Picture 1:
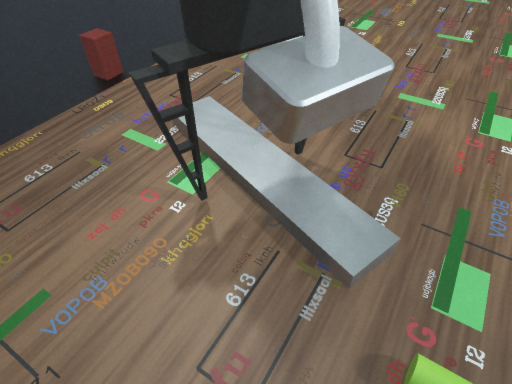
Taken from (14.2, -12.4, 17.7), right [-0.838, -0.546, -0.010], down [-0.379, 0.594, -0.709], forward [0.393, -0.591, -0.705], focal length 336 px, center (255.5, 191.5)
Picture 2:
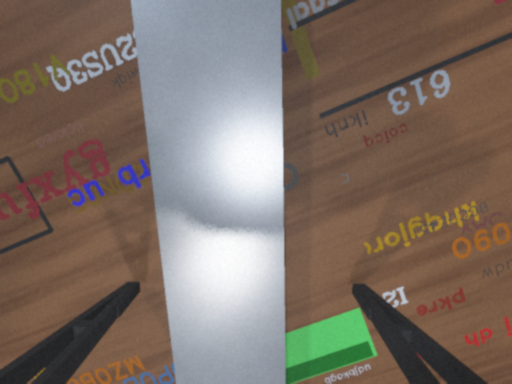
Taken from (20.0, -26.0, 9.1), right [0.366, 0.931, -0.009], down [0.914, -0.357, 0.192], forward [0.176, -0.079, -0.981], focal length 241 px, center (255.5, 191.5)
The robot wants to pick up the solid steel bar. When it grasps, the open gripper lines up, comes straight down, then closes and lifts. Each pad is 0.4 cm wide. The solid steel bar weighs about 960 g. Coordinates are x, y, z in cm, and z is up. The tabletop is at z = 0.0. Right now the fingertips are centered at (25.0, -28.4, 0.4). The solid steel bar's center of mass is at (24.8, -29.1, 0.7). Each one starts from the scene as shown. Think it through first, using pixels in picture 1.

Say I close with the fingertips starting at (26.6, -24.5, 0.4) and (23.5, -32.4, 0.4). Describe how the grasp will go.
Open fingertips: (206, 196) and (295, 153)
Their height above the table: 0.4 cm
Way in: clear.
The fingers overlap it by 0.9 cm from their tips.
Width at the pads: 4.2 cm
Once gripped, the pads press on it head-on.
Weight: about 960 g
Center of mass: (261, 168), 0.2 cm horizontally from the middle of where it's gripped
The pads can hold that.
Answer: It's held firmly, and lifts cleanly.

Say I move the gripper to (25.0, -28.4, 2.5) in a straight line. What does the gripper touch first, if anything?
Path of the gripper's tip: (254, 173) to (253, 151)
Height above the table: 0.4 cm to 2.5 cm
Nothing is in the way.
Answer: Nothing

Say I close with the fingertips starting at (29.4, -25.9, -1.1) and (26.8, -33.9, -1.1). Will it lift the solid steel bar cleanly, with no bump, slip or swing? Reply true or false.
Open fingertips: (192, 185) and (271, 145)
Their height above the table: -1.1 cm
Way in: a finger hits the table at (190, 177).
Answer: false

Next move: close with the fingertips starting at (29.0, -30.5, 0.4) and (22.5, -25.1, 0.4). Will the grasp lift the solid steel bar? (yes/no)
Open fingertips: (228, 143) and (257, 214)
Their height above the table: 0.4 cm
Way in: a finger hits the solid steel bar at (225, 134).
Answer: no

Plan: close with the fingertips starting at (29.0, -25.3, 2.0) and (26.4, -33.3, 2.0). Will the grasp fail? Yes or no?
Open fingertips: (184, 162) and (272, 121)
Their height above the table: 2.0 cm
Way in: clear.
Between the pads: nothing. They close 0.6 cm short of it.
Answer: Yes
